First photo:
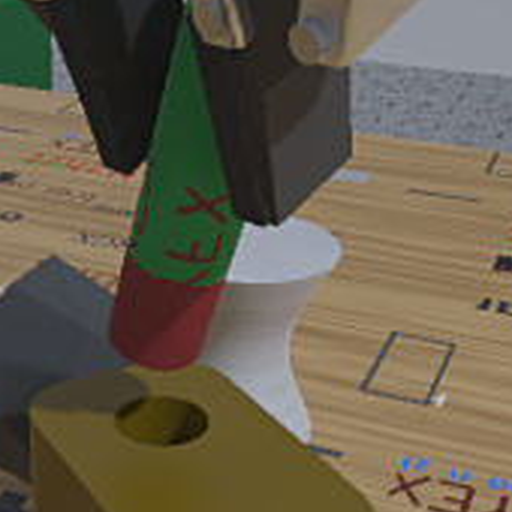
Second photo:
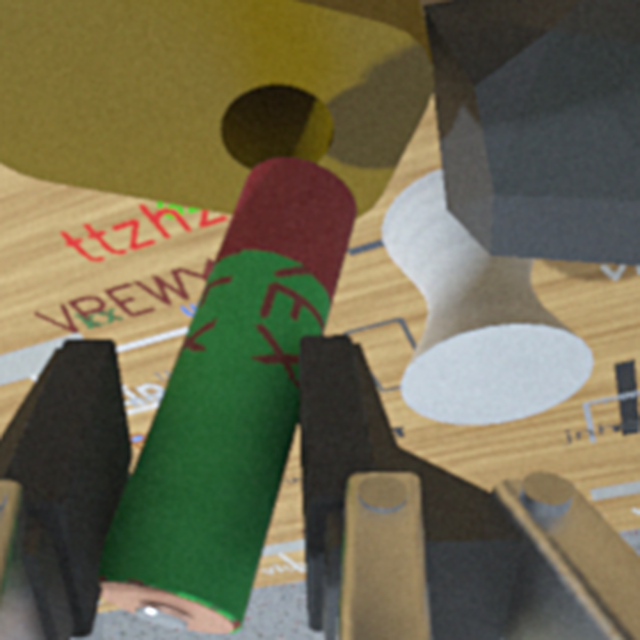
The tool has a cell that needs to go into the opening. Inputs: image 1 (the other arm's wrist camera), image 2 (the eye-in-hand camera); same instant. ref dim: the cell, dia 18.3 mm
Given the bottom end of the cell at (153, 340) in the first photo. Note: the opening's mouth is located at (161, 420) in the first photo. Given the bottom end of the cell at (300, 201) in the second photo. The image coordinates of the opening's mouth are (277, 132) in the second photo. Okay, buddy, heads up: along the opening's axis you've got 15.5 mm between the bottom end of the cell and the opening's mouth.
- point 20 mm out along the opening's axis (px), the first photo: (166, 324)
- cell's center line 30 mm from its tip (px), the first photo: (197, 191)
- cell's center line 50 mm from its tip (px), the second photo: (204, 490)
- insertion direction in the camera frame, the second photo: [-0.03, -0.85, 0.52]
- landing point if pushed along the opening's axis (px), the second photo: (298, 133)
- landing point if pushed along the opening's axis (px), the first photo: (150, 413)

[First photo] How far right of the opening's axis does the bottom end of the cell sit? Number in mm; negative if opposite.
-2.2

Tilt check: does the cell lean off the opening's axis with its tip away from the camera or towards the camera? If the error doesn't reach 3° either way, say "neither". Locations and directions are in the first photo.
away

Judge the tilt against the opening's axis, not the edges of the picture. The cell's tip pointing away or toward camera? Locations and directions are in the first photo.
away

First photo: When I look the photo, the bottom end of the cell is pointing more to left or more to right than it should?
left

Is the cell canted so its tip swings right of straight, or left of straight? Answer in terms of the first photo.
Left

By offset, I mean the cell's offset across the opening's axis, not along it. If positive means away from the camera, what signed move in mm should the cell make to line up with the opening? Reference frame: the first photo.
-2.6 mm

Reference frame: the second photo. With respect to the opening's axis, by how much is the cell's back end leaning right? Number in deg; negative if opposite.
-16

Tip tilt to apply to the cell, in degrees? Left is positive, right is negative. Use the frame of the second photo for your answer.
+16°
